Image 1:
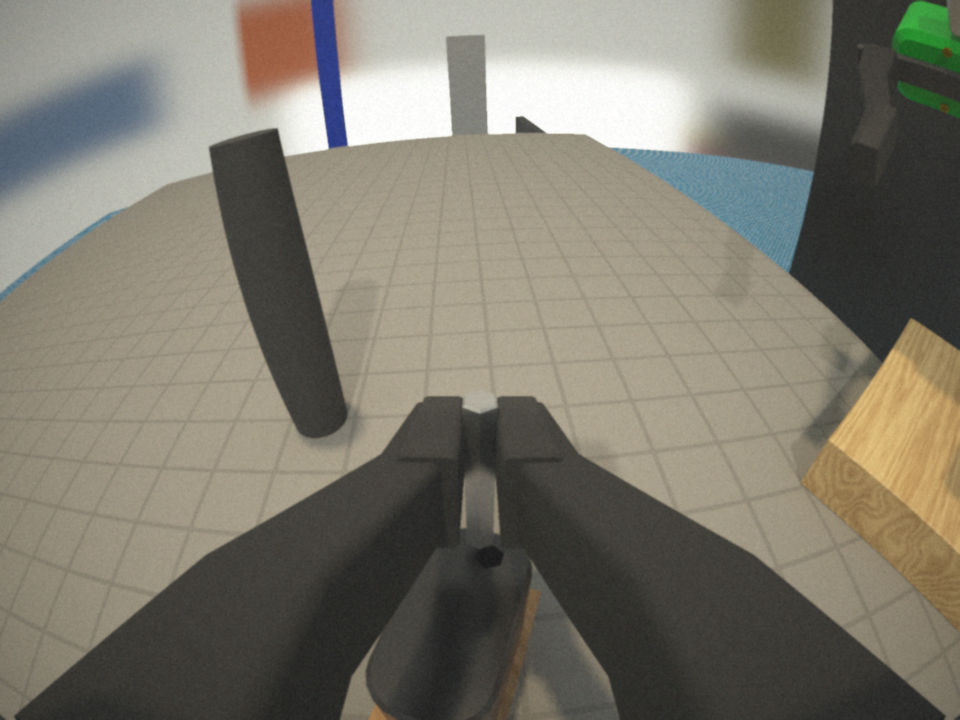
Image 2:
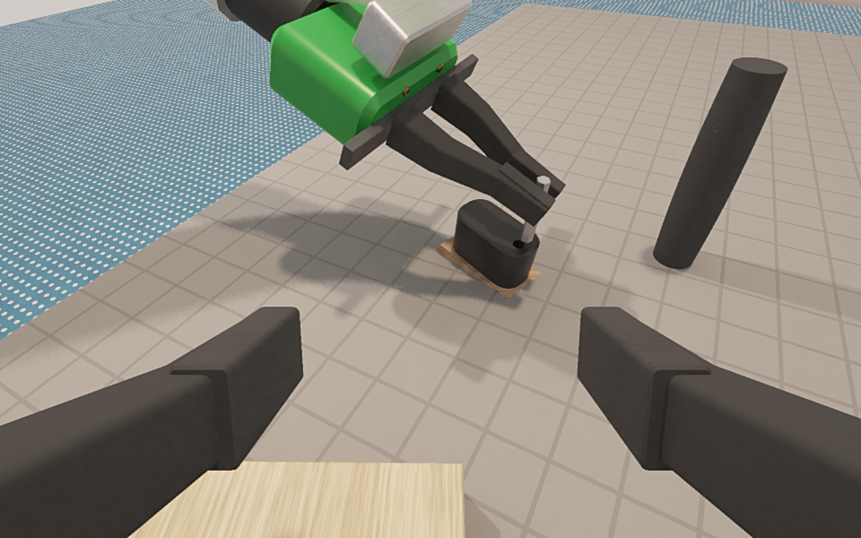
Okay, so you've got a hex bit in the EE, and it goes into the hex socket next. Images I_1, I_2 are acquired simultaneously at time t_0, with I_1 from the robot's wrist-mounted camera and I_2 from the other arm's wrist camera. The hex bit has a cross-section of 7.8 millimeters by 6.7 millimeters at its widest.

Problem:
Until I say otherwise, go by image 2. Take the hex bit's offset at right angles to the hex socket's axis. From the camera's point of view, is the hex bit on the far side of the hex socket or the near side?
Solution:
The far side
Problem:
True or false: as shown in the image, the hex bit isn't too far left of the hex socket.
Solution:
True
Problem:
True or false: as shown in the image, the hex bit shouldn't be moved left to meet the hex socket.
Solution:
False
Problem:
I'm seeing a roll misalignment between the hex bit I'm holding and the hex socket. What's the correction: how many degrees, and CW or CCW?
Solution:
16° CW
